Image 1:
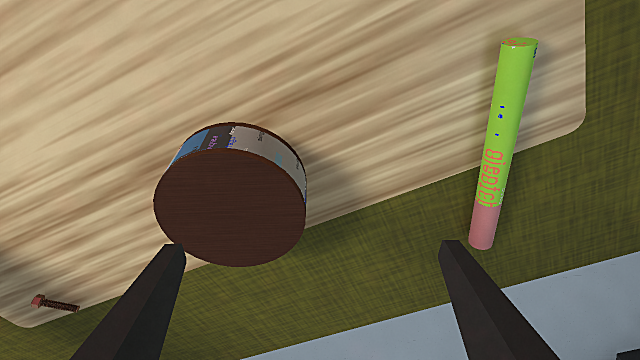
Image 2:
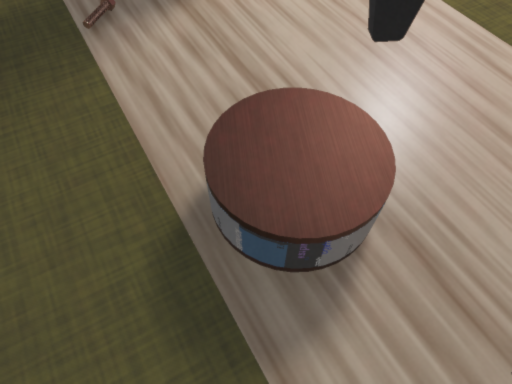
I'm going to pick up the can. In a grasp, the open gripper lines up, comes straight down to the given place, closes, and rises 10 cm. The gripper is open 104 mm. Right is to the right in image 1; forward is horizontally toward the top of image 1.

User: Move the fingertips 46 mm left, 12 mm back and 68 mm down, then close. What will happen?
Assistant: It's held firmly, and lifts cleanly.
